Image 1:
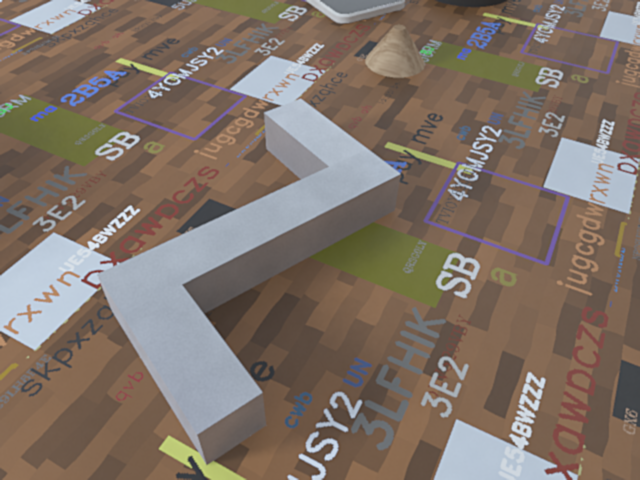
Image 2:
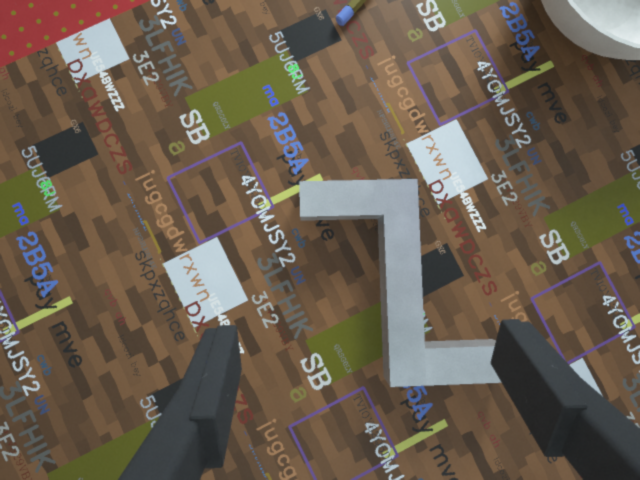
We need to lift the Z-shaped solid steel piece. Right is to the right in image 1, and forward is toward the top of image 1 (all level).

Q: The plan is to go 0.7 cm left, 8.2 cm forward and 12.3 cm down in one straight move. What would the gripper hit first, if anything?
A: Nothing
